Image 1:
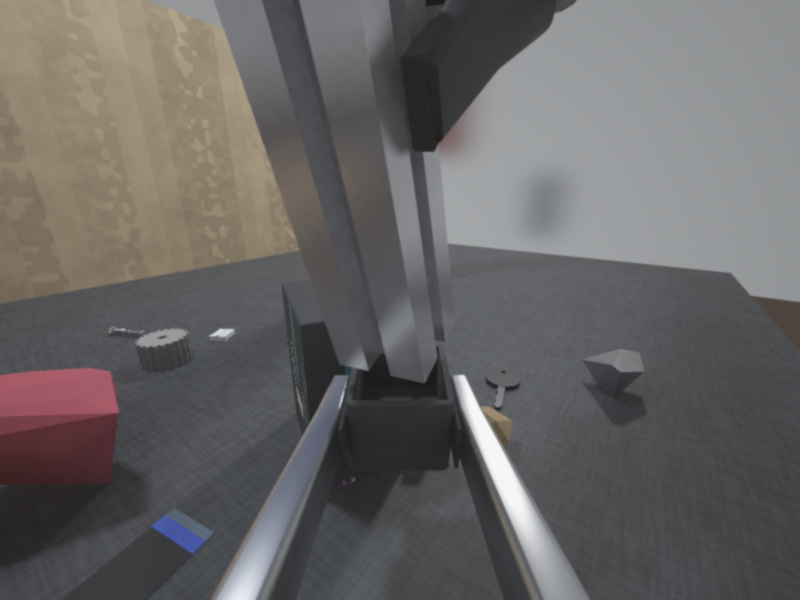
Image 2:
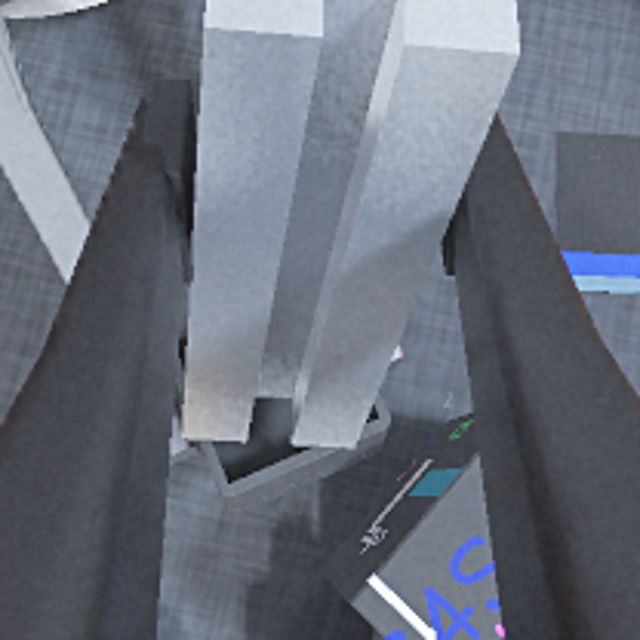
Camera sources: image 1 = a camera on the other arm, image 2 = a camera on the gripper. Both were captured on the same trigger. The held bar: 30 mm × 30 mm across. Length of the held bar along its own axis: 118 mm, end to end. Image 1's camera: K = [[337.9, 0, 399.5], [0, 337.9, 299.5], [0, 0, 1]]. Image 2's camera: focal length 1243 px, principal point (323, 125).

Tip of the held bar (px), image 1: (399, 342)
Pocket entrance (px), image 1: (400, 369)
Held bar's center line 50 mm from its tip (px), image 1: (369, 196)
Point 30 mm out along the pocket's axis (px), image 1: (400, 293)
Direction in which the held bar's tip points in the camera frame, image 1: [0.16, 0.83, 0.53]
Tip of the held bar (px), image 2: (272, 362)
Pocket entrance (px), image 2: (273, 375)
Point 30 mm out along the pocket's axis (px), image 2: (268, 337)
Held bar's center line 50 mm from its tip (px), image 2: (299, 233)
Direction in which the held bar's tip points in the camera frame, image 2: [-0.11, 0.54, 0.84]
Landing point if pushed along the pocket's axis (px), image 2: (274, 375)
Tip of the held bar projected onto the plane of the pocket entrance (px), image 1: (399, 369)

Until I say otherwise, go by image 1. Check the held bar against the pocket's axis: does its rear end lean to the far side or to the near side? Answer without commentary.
Near side

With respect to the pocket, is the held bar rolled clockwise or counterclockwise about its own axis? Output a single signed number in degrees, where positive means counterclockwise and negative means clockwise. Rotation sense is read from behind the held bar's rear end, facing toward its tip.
-25

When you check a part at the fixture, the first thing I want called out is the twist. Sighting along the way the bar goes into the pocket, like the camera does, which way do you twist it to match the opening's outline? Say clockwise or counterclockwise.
counterclockwise

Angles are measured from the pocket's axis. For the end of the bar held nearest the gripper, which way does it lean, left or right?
left

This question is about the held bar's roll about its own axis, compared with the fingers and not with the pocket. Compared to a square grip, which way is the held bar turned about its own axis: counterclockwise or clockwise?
Clockwise

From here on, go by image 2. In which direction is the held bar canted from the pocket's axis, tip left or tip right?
Left
